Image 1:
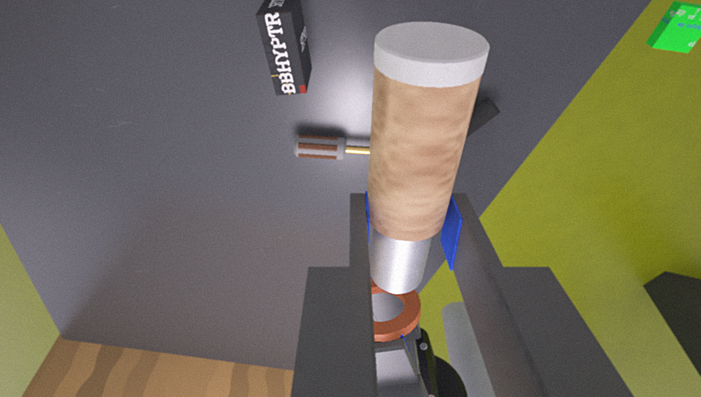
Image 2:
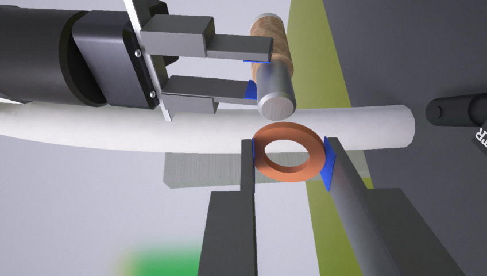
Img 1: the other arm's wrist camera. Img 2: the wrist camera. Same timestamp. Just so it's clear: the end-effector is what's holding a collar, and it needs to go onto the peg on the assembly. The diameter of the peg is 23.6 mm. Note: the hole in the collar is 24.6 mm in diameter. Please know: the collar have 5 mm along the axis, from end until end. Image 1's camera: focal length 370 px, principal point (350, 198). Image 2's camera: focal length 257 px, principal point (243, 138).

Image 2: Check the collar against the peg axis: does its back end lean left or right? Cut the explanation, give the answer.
left

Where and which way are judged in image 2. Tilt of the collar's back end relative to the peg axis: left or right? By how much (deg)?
12 deg left

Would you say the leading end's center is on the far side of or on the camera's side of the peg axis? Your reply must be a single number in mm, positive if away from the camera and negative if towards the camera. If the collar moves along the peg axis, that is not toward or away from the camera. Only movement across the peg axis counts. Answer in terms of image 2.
5.3

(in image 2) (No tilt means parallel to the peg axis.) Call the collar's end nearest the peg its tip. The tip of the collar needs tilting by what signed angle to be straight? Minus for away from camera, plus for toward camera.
+9°
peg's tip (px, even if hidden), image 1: (395, 273)
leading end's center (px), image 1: (380, 302)
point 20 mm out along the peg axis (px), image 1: (392, 298)
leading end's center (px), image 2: (286, 151)
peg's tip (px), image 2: (277, 109)
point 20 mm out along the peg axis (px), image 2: (280, 133)
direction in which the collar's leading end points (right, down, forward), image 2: [0.23, -0.64, 0.73]
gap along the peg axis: 28.5 mm
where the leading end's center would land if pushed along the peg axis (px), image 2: (281, 115)
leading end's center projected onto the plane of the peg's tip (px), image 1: (384, 268)

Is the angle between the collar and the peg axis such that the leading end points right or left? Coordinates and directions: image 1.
left

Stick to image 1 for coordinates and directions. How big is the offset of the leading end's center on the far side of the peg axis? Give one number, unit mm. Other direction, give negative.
2.0

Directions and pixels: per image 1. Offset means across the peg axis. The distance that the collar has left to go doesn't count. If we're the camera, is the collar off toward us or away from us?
away from us
